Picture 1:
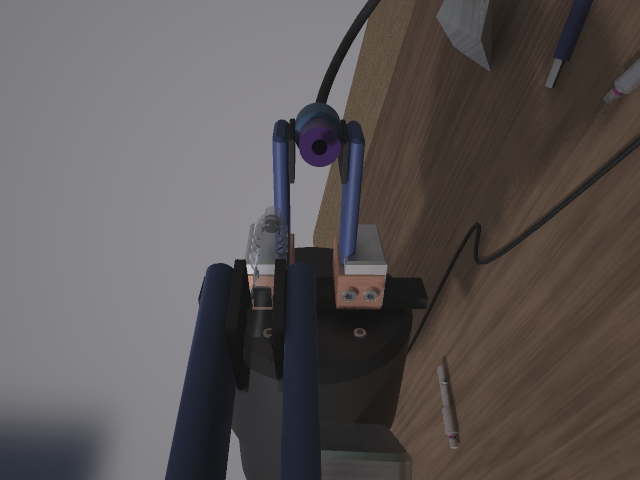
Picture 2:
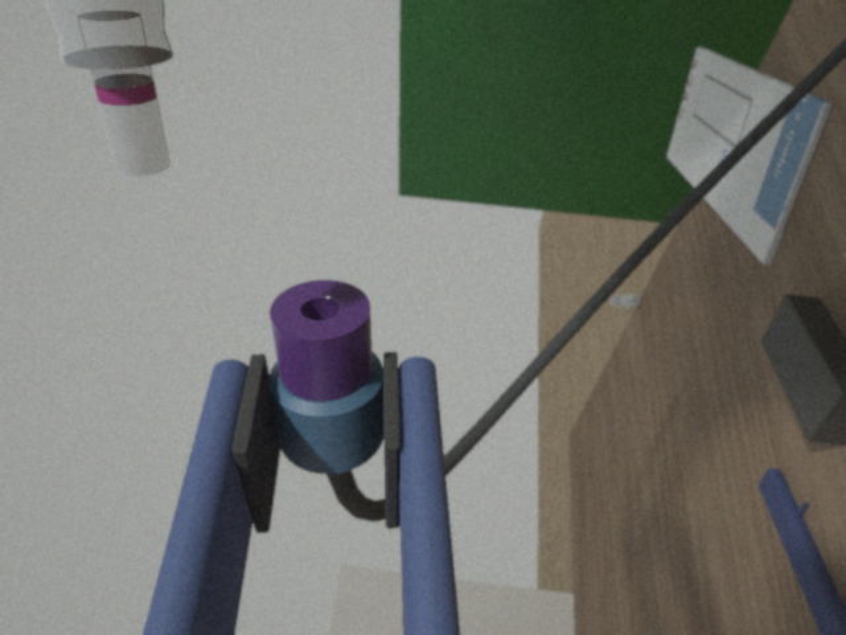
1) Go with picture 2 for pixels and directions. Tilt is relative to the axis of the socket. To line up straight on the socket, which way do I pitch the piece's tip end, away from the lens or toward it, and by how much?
Away from the lens, 3°
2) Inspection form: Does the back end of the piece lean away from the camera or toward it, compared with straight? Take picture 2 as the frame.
The back end leans 3° away from the camera.
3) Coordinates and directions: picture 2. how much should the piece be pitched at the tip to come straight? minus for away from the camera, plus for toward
-3°
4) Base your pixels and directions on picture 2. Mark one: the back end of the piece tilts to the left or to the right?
right
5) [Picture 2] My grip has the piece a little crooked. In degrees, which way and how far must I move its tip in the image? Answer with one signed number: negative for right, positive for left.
-2°
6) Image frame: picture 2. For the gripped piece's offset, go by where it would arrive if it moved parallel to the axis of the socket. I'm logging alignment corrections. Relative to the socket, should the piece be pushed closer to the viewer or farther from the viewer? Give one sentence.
It should be pushed farther from the viewer.
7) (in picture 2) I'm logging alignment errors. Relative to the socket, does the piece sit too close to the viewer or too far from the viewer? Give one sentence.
It sits too close to the viewer.
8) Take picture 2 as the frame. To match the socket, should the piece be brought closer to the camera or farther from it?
Farther
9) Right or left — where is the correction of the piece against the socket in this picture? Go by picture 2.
Right
